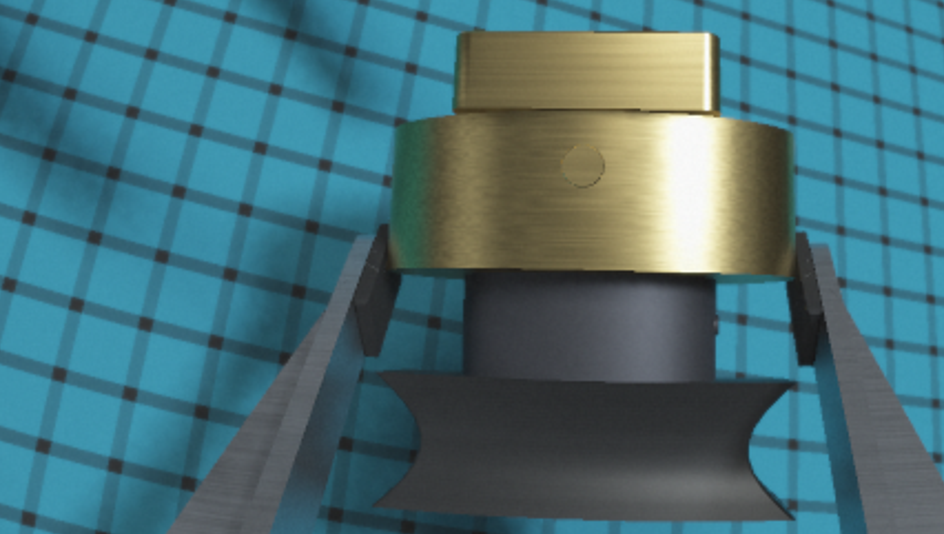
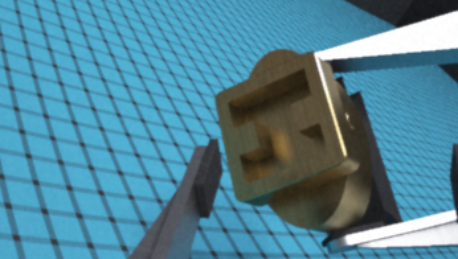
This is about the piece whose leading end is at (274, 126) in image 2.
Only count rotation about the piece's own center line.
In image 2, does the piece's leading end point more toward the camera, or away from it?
Toward

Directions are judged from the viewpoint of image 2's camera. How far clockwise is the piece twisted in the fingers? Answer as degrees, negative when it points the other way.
1
